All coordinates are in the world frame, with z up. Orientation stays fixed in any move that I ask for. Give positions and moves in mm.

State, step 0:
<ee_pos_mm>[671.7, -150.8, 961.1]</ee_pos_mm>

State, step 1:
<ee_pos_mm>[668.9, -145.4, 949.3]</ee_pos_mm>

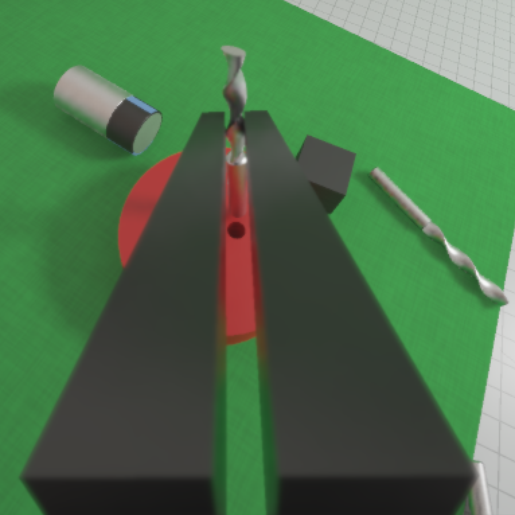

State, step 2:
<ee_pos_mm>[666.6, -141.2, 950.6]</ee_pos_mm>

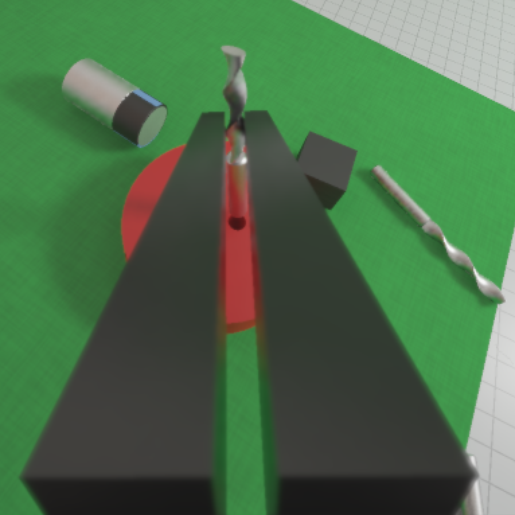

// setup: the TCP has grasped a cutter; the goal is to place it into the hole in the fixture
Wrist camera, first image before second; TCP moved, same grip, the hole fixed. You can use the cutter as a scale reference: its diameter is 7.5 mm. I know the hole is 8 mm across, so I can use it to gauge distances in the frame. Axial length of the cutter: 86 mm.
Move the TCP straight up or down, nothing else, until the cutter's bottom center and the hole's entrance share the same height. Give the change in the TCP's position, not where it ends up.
[0.0, 0.0, -4.5]
